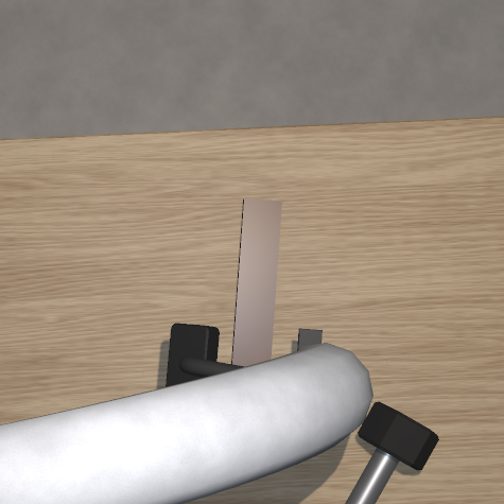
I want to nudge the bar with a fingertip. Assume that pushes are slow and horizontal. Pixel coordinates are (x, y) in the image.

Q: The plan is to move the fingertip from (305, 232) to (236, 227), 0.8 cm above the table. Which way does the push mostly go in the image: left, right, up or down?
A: left

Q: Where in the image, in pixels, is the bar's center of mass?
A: (255, 293)

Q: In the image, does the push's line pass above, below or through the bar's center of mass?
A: Above it

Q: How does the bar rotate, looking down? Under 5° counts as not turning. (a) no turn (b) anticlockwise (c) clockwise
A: b
